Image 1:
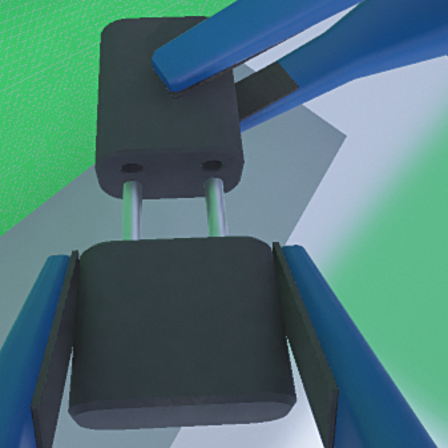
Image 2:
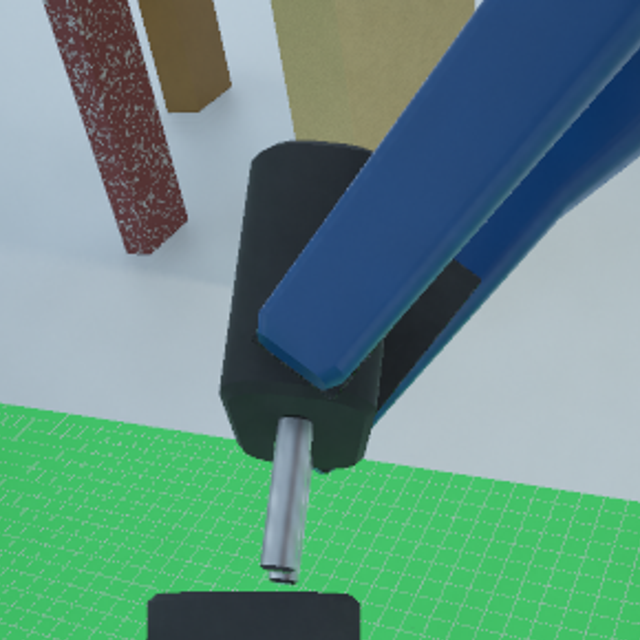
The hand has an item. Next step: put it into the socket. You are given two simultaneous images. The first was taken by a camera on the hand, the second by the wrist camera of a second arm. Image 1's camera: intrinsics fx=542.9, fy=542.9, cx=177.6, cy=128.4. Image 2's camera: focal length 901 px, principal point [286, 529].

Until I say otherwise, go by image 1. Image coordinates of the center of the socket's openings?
[172, 167]

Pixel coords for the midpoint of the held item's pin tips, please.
[172, 182]

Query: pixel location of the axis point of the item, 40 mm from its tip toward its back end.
[180, 359]

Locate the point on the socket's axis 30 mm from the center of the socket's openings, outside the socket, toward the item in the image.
[177, 296]

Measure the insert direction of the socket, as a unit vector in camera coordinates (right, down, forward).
[-0.04, -0.84, 0.54]

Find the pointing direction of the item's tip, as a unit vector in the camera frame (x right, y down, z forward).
[-0.04, -0.77, 0.63]

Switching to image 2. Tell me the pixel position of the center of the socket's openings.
[296, 599]

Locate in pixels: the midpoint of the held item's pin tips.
[280, 578]

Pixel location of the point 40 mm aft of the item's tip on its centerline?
[316, 286]

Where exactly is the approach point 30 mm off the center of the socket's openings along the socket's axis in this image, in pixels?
[296, 376]

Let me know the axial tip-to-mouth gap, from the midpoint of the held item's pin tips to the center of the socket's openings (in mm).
2.8 mm

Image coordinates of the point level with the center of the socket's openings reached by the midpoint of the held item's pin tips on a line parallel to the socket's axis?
[280, 599]

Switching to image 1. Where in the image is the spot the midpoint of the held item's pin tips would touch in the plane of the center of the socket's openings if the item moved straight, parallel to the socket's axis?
[172, 172]

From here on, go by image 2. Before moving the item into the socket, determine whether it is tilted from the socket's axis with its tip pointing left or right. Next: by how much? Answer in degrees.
left, 7 degrees

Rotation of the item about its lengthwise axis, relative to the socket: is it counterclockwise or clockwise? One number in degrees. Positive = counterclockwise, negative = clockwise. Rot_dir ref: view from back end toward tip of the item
0

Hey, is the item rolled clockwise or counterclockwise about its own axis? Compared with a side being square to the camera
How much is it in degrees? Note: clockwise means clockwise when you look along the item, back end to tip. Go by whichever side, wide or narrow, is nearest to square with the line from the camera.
clockwise, 3 degrees

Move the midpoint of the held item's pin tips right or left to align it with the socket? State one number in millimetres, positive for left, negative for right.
-2.1

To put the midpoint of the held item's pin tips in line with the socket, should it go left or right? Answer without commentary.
right

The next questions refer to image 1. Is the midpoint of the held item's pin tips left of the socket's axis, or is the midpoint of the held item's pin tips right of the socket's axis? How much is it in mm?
0.0 mm
